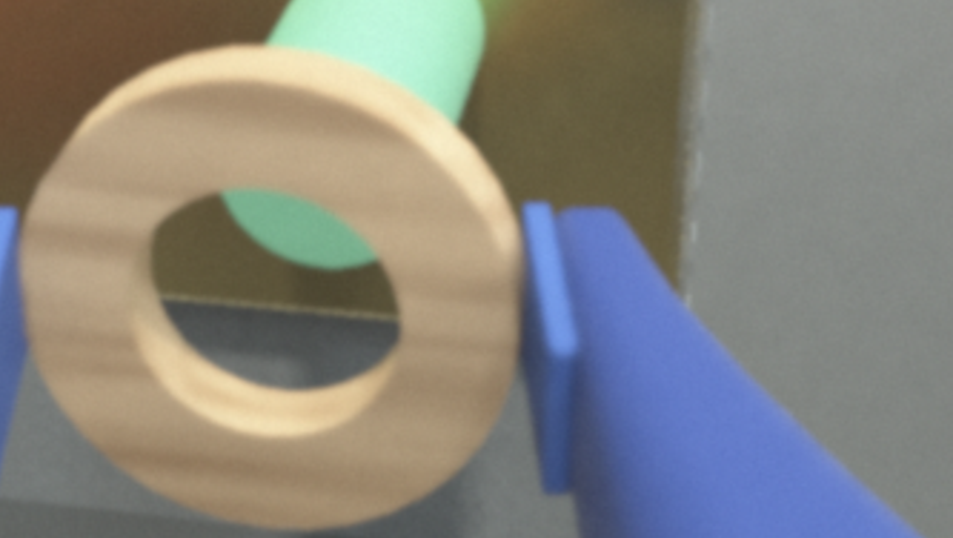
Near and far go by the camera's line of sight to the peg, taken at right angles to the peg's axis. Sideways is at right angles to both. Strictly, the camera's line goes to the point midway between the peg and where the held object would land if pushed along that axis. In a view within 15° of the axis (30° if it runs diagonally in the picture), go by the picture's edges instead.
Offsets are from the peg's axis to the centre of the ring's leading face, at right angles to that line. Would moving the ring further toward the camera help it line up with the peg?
Yes
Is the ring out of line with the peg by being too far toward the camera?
No
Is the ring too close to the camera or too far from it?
Too far
